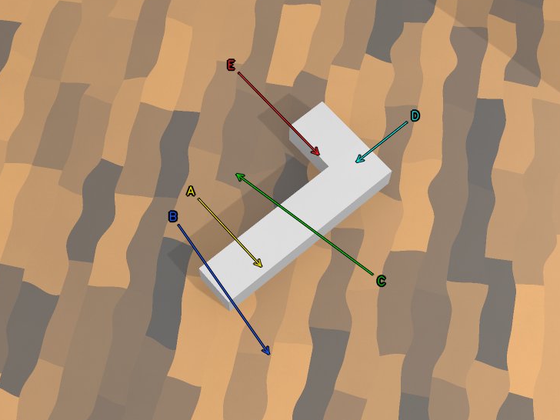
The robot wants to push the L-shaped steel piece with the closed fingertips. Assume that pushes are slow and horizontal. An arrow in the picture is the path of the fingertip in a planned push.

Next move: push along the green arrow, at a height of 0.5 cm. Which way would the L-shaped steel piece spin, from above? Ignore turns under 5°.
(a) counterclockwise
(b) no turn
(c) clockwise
c

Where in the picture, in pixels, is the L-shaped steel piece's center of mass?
(303, 205)

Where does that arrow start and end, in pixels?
From (372, 274) to (237, 174)
